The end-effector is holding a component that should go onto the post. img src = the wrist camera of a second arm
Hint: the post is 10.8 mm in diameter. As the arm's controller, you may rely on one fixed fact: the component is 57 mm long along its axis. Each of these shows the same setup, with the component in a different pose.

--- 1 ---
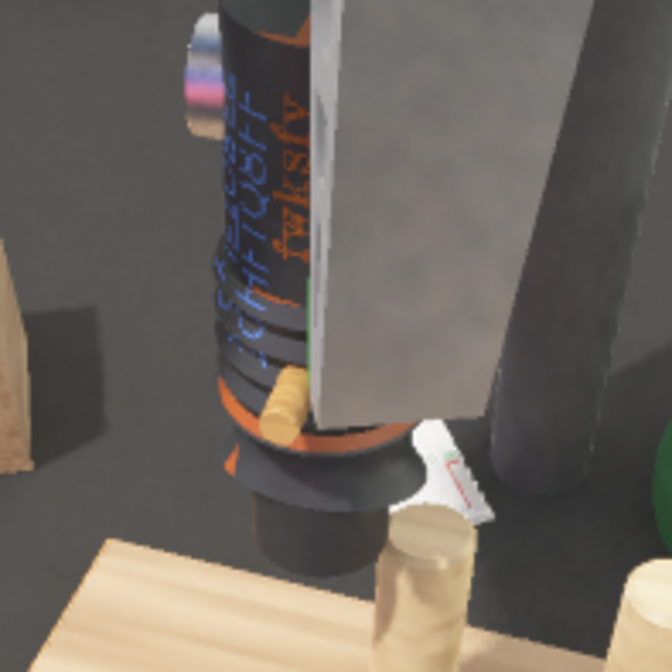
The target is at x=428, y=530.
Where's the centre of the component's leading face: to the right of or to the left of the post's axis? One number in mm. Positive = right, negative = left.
-11.8

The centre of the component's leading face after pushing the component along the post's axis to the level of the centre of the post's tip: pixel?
x=320, y=536

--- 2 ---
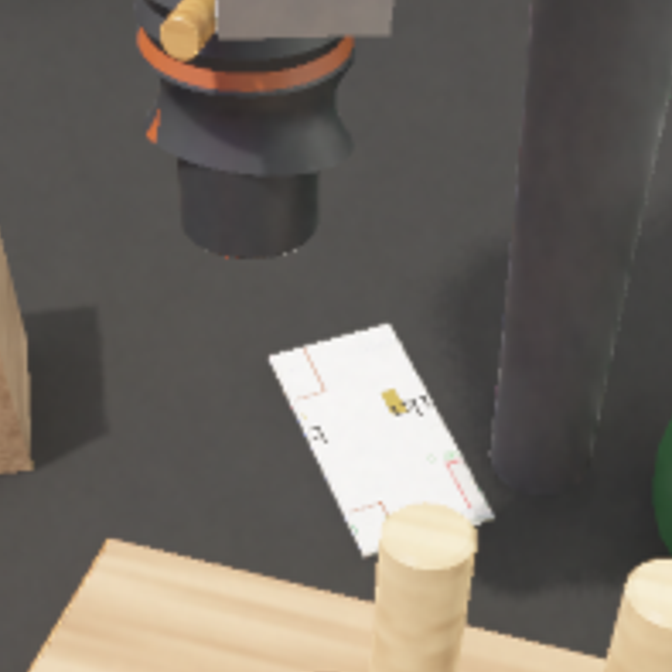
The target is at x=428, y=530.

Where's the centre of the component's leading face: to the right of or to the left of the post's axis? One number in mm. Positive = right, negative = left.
-20.8

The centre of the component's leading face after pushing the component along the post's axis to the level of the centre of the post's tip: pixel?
x=252, y=393

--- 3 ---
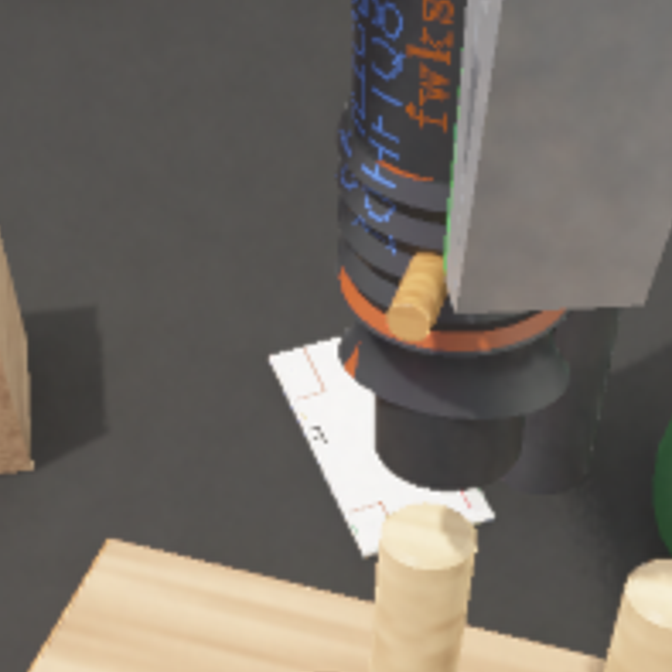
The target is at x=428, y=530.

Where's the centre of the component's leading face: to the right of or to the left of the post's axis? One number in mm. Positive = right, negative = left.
0.9

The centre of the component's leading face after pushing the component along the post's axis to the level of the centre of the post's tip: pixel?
x=433, y=561

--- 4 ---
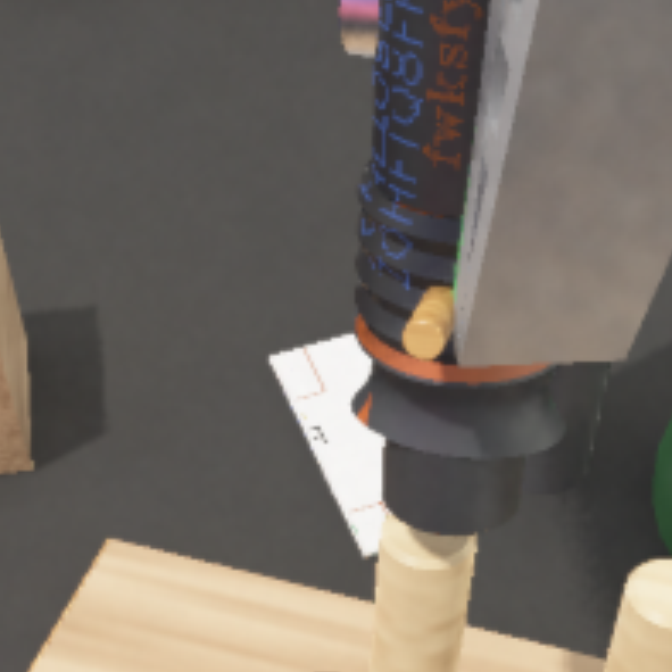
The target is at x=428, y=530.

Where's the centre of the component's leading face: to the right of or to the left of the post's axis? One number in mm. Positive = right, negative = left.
1.9

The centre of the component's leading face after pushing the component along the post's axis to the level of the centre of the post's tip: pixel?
x=445, y=538

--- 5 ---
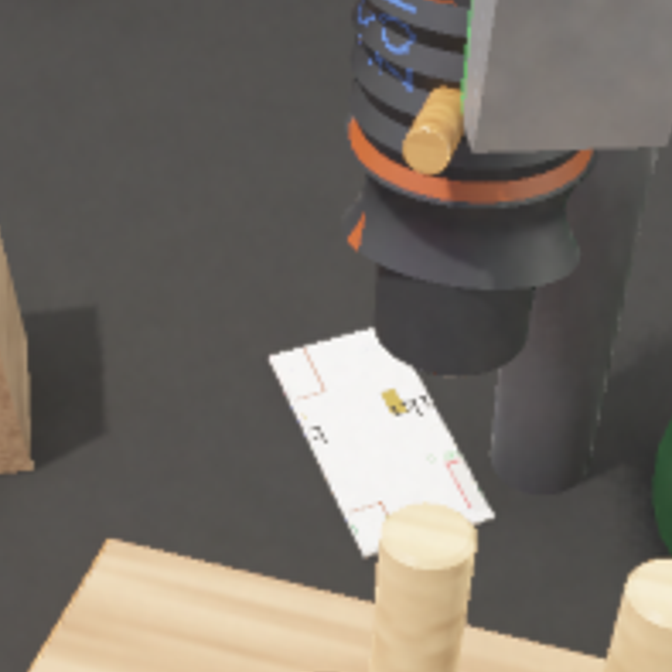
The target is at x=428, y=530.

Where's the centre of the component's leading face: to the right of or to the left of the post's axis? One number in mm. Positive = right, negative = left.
0.0

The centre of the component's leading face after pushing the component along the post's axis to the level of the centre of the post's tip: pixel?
x=428, y=530

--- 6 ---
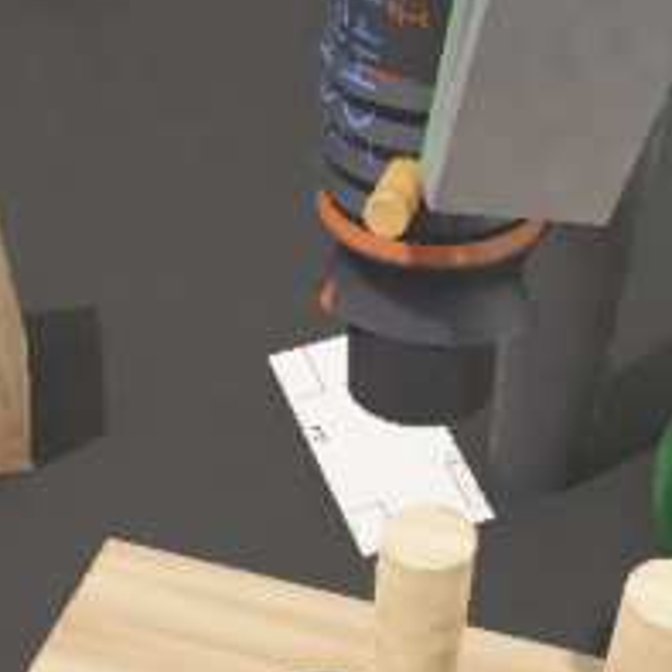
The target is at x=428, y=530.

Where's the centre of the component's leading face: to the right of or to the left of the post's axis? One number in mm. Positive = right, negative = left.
-2.6

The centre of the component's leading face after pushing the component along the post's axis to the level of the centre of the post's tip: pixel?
x=406, y=518

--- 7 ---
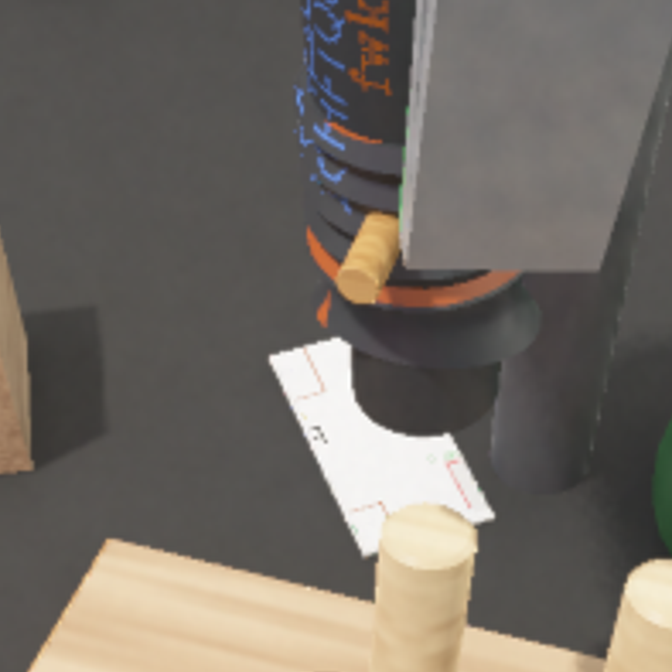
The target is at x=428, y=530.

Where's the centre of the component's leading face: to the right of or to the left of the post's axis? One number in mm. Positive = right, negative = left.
-1.9

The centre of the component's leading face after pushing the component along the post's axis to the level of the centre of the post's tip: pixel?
x=412, y=526
